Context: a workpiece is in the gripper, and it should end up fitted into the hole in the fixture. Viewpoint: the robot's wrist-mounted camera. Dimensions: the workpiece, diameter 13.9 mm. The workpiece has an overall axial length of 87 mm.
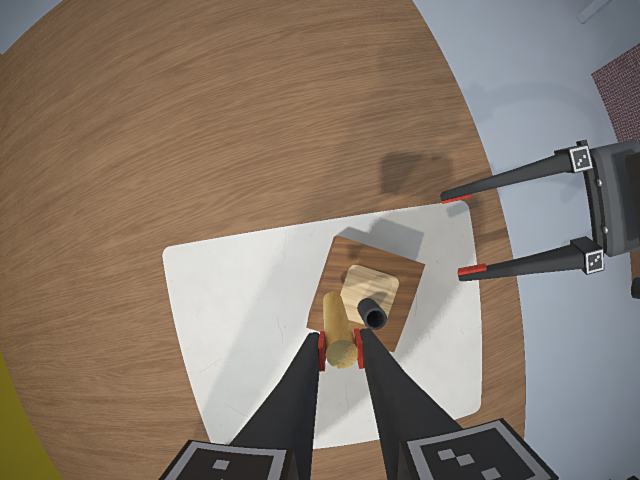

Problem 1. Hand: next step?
Swing the workpiece's back end 4° toward the top of the picture, pivoting on its leading end. Shift the workpiece 34.1 mm right and 17.9 mm toward the bottom of the picture. Then slide it straight in.
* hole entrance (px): (375, 319)
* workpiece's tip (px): (332, 301)
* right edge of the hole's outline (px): (384, 318)
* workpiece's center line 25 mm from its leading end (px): (334, 311)
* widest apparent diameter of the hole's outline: 18 px
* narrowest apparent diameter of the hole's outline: 17 px
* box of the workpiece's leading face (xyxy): [322, 291, 342, 310]
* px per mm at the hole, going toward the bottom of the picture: 1.2

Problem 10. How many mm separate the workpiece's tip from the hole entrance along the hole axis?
Unclear at this size: roughly 9 to 33 mm. A closer look would help.
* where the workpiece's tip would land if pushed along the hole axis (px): (331, 297)
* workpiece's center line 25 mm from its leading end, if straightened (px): (334, 308)
